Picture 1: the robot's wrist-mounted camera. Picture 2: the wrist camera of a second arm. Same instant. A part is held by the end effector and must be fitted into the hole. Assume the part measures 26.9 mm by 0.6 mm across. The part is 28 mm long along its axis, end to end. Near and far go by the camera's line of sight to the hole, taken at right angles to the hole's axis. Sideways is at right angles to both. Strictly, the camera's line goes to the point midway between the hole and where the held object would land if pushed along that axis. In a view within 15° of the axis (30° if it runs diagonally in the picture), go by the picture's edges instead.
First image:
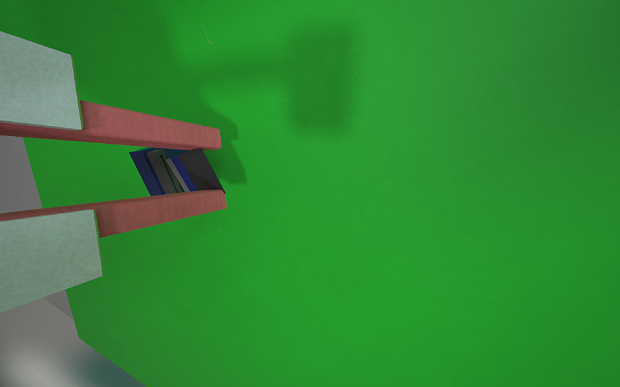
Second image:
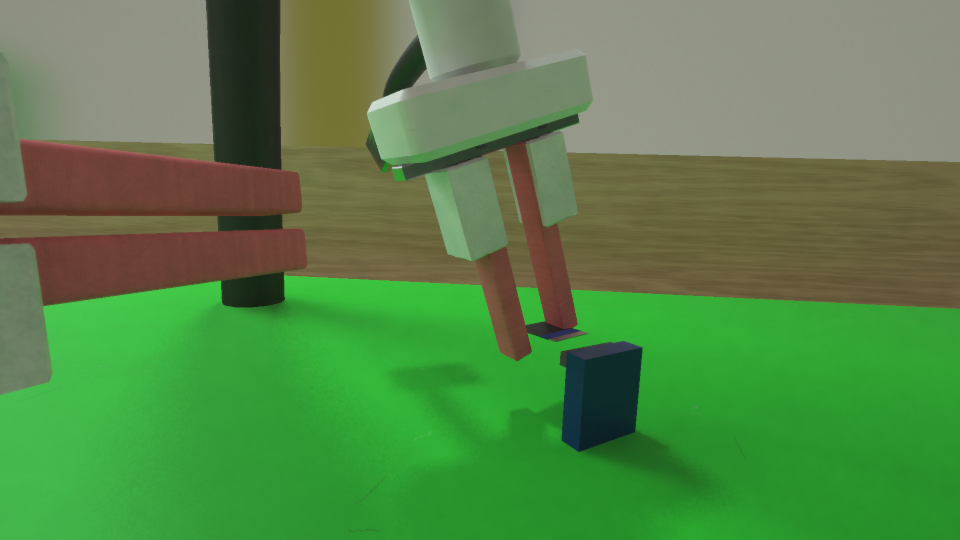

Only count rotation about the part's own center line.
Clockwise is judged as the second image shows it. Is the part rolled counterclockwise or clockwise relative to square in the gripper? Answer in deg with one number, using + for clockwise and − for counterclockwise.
21
